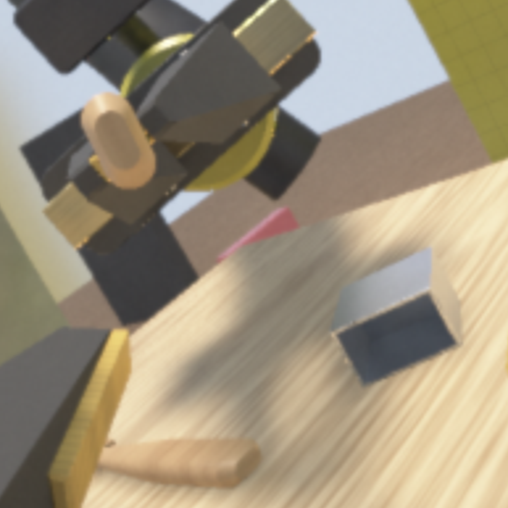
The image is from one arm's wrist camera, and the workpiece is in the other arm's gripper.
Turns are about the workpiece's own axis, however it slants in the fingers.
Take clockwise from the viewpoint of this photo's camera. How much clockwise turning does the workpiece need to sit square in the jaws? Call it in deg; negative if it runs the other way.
-16

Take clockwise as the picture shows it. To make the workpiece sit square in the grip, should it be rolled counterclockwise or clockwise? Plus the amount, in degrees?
counterclockwise, 16 deg
